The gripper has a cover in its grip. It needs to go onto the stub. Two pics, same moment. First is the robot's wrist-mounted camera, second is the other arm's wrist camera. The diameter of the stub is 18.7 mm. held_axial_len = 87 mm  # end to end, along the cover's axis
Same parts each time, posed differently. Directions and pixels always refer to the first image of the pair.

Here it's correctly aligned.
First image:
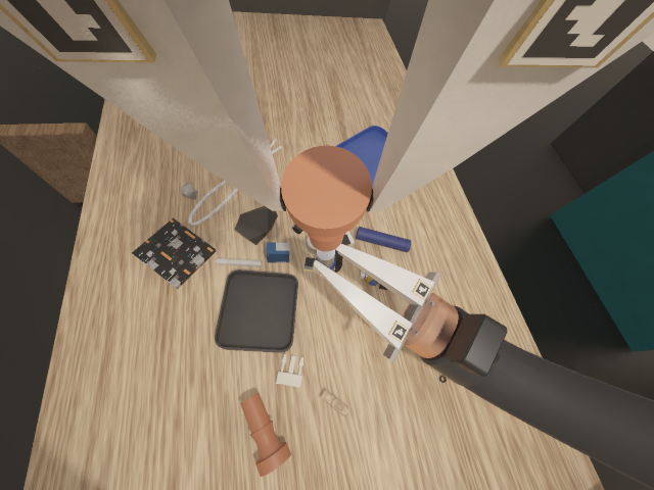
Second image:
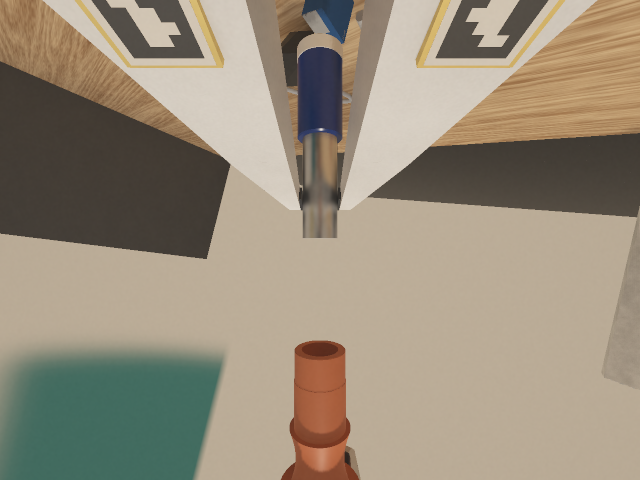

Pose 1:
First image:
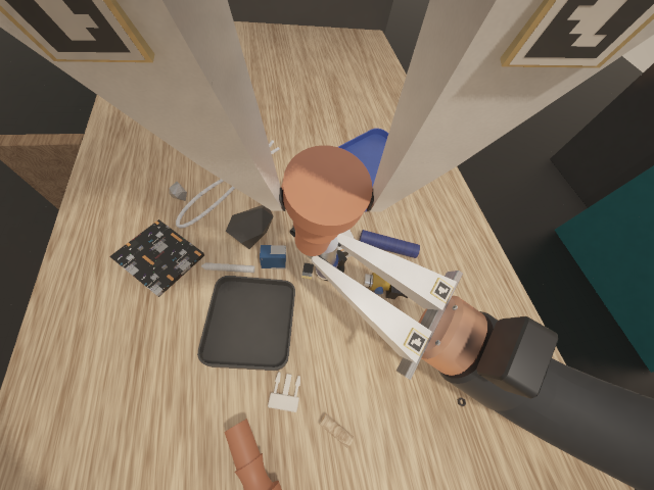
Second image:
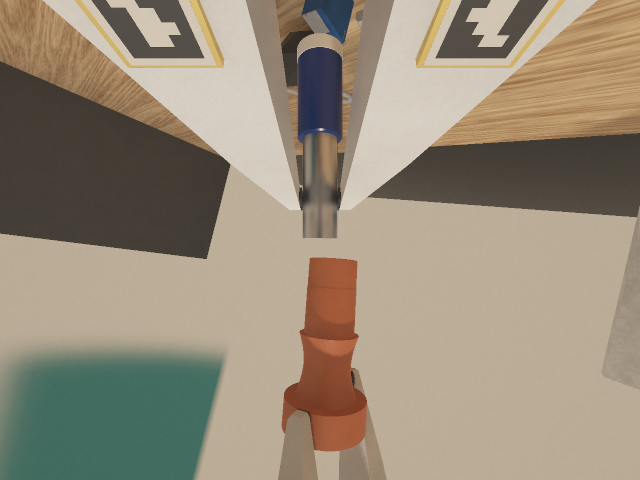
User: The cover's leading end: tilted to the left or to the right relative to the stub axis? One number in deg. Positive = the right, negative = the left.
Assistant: -7.7
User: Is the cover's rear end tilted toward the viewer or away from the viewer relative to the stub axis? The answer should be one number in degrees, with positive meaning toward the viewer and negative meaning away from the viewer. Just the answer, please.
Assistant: +0.8
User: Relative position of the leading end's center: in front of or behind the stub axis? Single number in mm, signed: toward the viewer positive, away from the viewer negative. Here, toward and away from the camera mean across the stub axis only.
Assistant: +1.2
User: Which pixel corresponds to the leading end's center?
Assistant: [312, 239]

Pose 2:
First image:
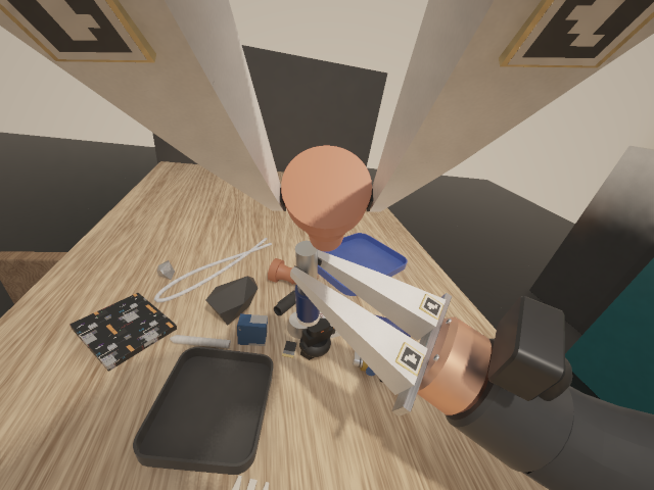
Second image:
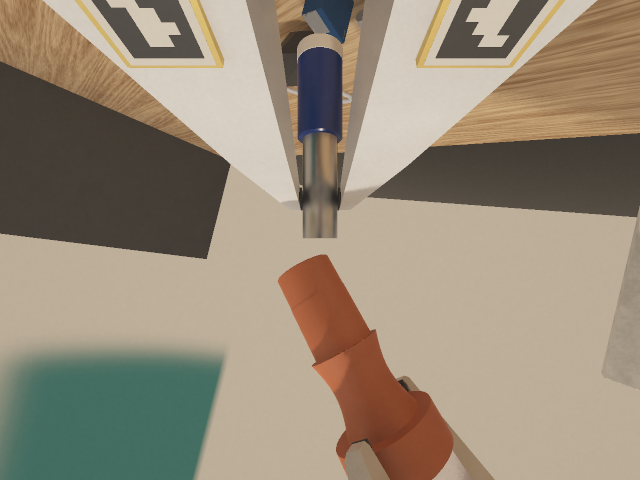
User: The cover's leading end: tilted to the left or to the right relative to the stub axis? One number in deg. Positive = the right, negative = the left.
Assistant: +1.9
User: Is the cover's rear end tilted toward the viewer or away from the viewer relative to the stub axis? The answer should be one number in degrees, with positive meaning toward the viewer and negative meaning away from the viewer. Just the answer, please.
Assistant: +32.7
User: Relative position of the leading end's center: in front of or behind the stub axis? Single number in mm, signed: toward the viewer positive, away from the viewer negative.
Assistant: +0.5
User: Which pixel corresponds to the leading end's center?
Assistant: [326, 234]

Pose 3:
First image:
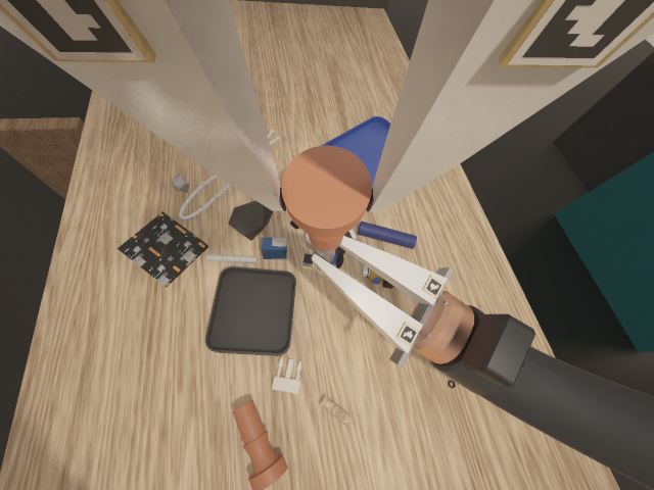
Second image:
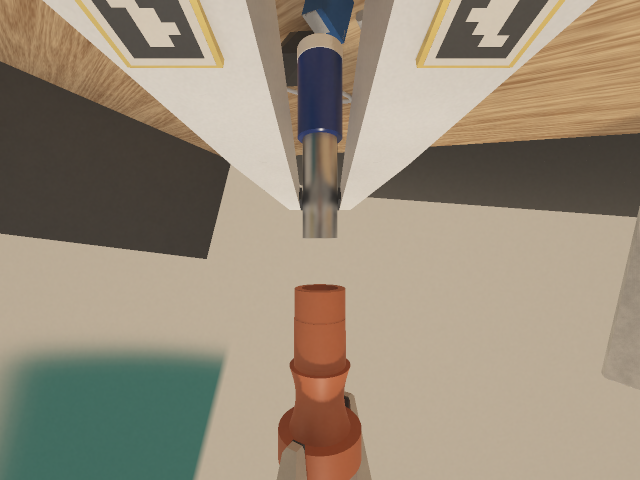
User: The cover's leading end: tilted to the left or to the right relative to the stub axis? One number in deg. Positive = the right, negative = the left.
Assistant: 0.0
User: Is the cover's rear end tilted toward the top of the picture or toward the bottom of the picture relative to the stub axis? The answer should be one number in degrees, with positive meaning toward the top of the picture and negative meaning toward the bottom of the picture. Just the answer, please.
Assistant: 0.0
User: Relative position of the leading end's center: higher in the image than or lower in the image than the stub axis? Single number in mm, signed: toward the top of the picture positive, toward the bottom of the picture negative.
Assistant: 0.0
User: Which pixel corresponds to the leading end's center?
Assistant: [326, 235]
